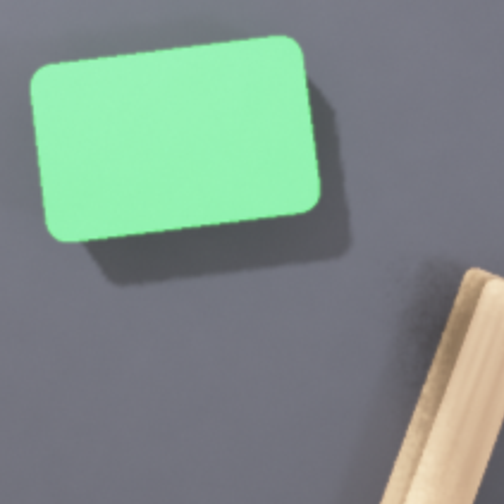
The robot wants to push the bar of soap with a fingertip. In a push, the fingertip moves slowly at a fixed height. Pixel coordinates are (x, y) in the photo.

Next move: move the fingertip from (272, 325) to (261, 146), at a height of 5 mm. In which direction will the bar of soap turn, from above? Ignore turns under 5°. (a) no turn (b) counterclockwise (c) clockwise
b
